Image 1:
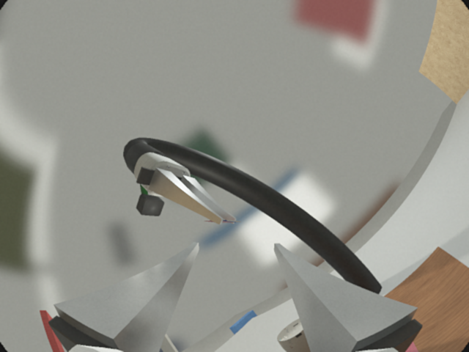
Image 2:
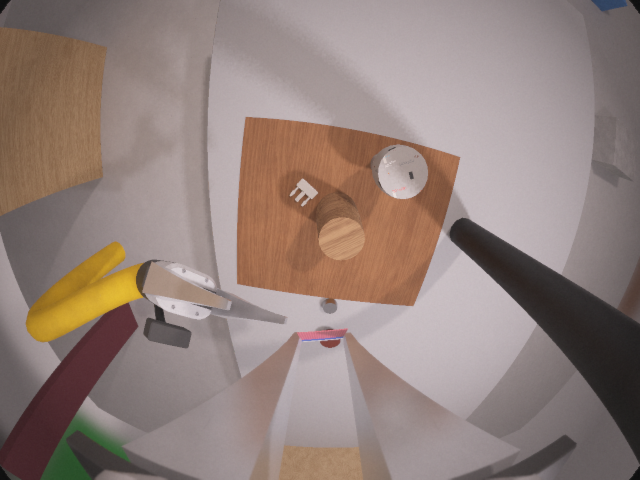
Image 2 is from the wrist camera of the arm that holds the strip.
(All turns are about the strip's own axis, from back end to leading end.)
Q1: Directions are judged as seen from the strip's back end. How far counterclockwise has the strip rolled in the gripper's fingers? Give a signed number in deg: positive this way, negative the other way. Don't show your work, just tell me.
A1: 5

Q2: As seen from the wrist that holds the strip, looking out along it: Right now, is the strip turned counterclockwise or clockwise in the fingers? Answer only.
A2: Counterclockwise

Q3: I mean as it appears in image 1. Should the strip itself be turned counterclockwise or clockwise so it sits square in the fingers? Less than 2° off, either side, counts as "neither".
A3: Counterclockwise

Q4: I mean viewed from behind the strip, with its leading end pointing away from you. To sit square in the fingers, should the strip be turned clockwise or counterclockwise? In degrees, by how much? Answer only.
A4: Clockwise, 5°
